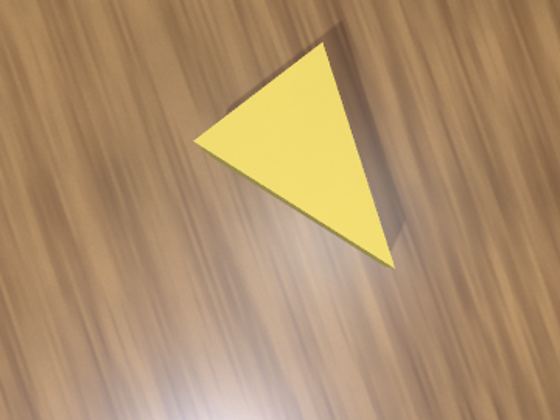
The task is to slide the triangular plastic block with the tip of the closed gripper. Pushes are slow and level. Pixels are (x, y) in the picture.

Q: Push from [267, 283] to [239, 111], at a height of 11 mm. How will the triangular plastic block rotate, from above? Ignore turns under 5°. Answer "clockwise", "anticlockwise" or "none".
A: clockwise
